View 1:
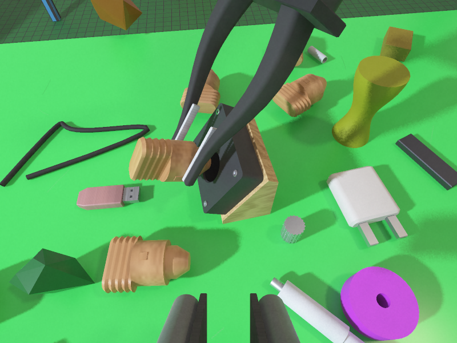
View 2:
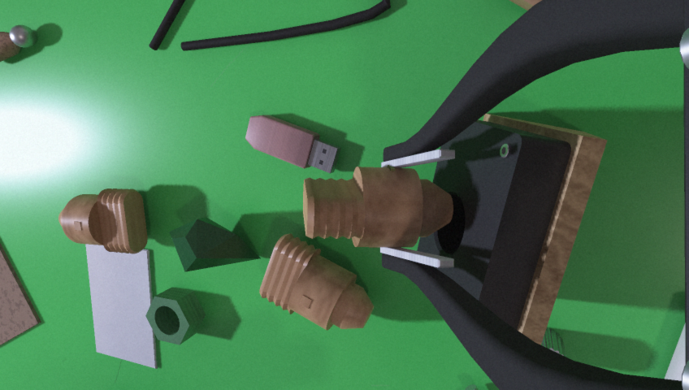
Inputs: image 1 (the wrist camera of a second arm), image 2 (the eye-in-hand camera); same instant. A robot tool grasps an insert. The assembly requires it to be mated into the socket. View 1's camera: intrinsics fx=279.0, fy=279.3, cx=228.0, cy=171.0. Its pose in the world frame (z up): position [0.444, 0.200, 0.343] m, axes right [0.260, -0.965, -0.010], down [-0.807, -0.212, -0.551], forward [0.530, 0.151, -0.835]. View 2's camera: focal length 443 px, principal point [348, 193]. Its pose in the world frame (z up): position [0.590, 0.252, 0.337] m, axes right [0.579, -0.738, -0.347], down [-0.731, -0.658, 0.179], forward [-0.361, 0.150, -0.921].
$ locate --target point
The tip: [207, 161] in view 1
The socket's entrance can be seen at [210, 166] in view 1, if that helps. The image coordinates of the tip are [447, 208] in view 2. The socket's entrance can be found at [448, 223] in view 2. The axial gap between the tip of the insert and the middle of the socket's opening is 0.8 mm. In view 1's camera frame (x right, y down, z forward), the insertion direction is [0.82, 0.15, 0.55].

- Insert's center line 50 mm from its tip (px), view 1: [135, 159]
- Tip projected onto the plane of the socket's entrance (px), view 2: [449, 208]
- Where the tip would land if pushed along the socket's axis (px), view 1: [208, 162]
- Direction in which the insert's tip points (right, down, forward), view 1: [0.83, 0.01, 0.55]
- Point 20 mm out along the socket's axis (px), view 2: [395, 218]
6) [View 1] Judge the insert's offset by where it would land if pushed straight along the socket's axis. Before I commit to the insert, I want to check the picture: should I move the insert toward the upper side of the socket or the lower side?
Move it toward the lower side in the picture.
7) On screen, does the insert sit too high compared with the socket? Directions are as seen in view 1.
Yes
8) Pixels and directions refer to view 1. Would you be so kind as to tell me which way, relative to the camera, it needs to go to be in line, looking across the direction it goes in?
Toward the camera
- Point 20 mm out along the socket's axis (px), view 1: [184, 161]
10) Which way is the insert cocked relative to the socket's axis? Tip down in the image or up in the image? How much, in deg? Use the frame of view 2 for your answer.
Up, 5°
